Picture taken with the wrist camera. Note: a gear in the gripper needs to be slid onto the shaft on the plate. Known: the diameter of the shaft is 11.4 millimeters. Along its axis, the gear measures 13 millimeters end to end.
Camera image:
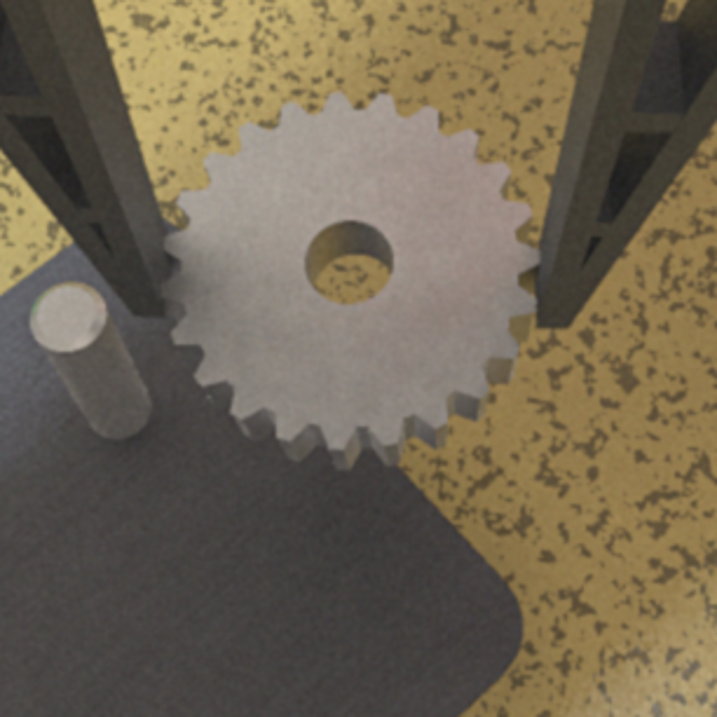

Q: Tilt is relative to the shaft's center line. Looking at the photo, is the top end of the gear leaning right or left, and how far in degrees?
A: Left, 4°

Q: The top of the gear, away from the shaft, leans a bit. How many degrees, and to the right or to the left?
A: 4° to the left

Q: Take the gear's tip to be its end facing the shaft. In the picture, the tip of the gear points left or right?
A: right

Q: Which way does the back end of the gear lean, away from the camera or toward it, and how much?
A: Toward the camera, 5 degrees.

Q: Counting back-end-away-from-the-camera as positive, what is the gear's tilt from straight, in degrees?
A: -5 degrees

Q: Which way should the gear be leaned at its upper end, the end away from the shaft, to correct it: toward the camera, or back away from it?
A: Back away from it

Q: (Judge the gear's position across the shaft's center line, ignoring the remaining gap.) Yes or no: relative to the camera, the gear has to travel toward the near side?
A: No

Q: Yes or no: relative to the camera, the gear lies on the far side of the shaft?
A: No

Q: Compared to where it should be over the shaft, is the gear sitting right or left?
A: right

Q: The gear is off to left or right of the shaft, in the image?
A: Right
